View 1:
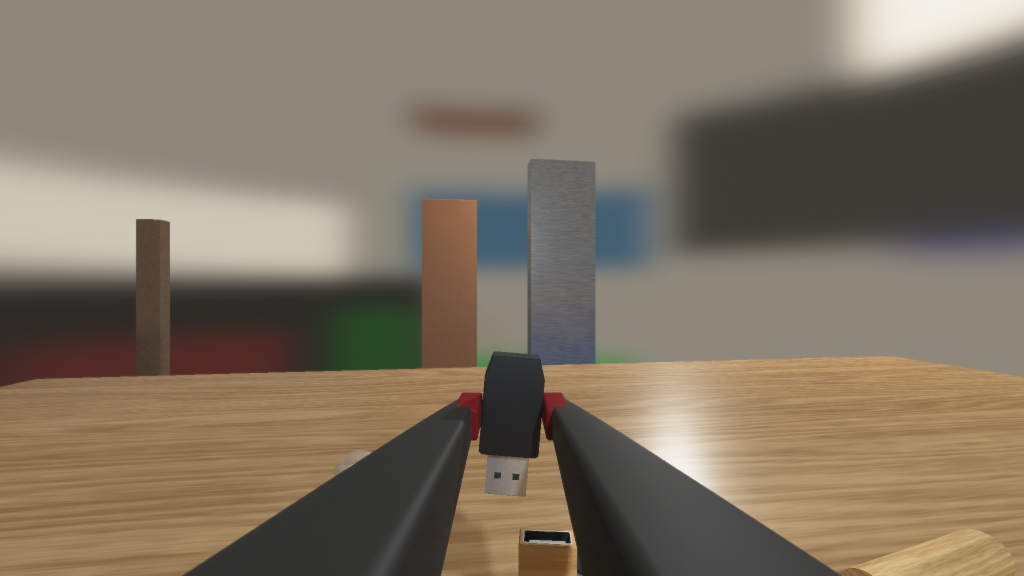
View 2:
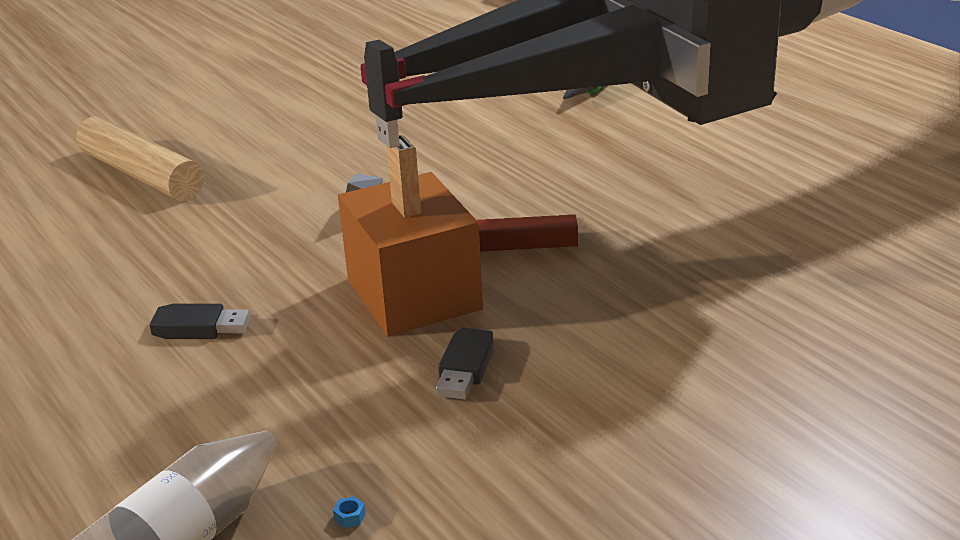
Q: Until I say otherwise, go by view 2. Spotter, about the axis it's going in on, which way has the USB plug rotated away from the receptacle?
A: Counterclockwise
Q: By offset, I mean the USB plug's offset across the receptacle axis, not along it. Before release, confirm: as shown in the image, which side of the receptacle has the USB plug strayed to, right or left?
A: Left
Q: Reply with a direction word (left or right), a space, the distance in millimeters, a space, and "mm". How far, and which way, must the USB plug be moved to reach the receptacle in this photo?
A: right 4.8 mm
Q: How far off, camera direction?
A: 14.3 mm too close to the camera.
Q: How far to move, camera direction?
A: 14.3 mm away from the camera.
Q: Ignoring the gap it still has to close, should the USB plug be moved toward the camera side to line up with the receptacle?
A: No
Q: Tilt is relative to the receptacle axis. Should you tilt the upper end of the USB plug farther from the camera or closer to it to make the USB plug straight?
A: closer
